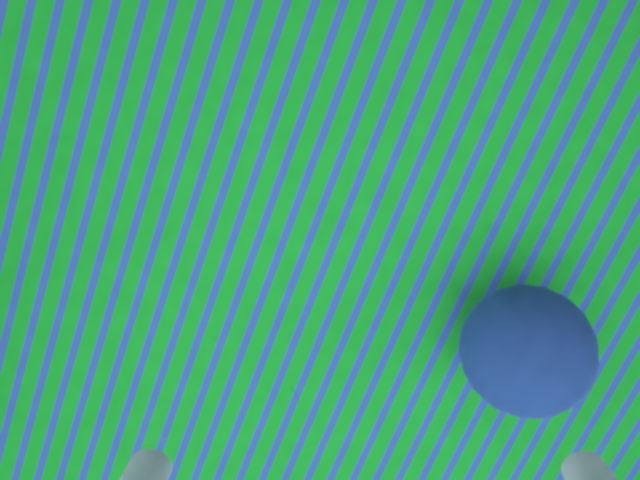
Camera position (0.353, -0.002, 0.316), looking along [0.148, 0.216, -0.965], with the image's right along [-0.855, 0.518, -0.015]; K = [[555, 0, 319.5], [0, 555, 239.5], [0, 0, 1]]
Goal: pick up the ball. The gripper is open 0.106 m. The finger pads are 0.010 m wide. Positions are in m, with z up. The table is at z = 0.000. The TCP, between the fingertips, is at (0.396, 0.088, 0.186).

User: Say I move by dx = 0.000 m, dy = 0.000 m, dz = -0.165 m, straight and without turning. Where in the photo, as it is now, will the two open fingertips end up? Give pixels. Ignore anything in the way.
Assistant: (252, 273) and (441, 273)

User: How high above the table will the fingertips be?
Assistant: 0.021 m

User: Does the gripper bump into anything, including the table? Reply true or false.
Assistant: false
